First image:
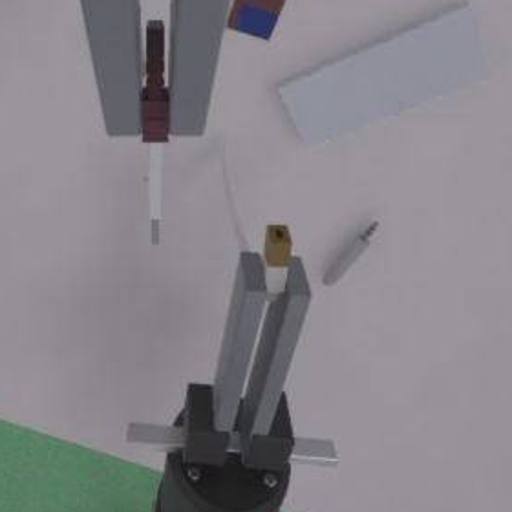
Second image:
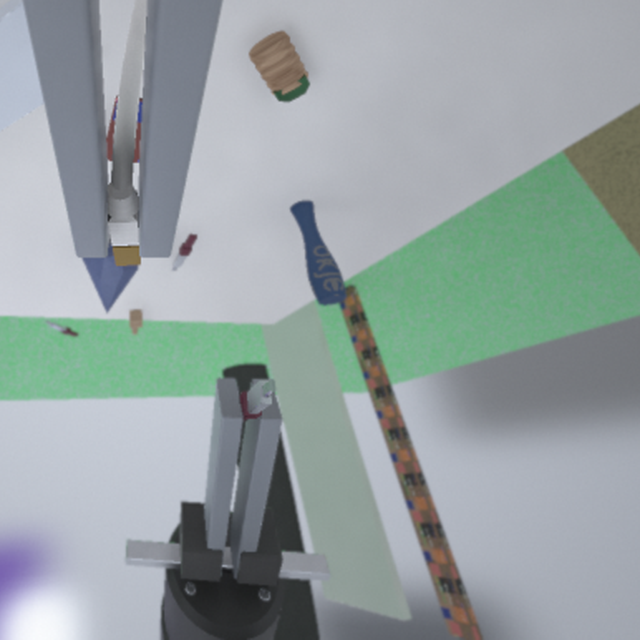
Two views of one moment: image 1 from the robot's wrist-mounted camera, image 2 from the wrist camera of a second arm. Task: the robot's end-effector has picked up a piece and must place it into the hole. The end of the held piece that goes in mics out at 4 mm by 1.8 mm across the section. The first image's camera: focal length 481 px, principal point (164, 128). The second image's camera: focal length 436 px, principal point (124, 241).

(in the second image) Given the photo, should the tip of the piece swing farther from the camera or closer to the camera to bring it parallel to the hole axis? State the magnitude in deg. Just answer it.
0 deg
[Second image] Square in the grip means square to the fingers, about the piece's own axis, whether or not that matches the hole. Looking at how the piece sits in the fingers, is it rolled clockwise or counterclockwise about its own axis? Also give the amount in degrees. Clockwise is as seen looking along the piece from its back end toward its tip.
Can't tell exactly from this view: probably between 27 deg clockwise and 4 deg counterclockwise. I'd look again from closer, or from another side.
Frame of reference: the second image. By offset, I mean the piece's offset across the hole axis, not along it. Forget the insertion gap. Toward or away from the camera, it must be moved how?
Away from the camera
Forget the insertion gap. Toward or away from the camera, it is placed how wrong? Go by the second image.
Too much toward the camera
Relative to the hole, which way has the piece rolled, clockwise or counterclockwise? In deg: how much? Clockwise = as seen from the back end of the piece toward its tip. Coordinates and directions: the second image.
Can't tell exactly from this view: somewhere between 22 deg clockwise and 9 deg counterclockwise. I'd look again from closer, or from another side.
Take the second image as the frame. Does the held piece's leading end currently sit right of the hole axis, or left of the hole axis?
right
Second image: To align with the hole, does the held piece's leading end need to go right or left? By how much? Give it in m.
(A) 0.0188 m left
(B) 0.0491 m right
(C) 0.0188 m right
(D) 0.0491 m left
D
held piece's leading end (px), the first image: (155, 240)
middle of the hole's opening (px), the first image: (279, 233)
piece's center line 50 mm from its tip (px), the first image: (155, 58)
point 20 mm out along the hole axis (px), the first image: (287, 185)
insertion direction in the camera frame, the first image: [-0.01, 0.88, 0.48]
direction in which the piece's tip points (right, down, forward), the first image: [-0.01, 0.88, 0.48]
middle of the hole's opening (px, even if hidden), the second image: (128, 250)
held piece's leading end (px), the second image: (272, 385)
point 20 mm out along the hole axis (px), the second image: (132, 279)
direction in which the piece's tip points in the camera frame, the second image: [-0.07, -0.49, -0.87]
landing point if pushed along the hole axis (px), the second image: (295, 365)
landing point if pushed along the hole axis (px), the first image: (155, 306)
